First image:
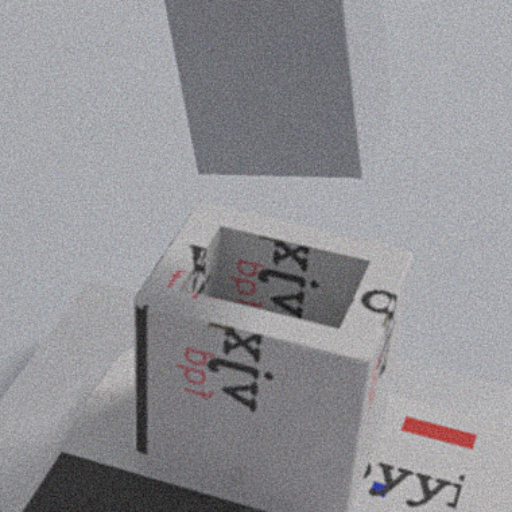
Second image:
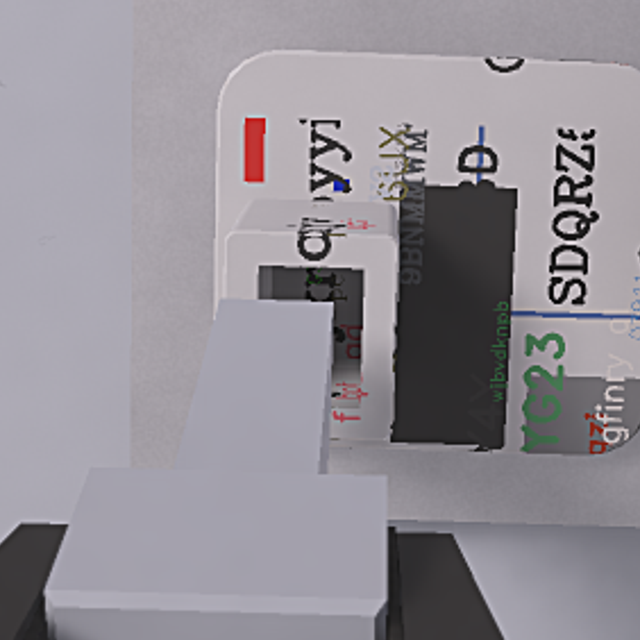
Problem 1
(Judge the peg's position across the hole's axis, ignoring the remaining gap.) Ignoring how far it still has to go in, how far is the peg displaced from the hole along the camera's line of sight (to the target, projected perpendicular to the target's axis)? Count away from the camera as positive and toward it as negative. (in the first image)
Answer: +3 mm
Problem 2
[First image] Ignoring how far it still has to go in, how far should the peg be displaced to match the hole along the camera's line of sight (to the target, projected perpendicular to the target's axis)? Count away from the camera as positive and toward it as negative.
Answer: -3 mm
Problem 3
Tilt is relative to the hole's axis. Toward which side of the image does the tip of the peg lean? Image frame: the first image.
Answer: Right
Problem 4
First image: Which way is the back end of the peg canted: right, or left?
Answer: It's canted left.
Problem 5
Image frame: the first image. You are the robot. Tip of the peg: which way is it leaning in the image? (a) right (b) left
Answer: a
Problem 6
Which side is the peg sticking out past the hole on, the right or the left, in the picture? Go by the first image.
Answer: right
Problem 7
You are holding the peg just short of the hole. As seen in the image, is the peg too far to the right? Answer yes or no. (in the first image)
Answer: Yes
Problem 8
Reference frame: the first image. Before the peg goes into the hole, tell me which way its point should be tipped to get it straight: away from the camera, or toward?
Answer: Away
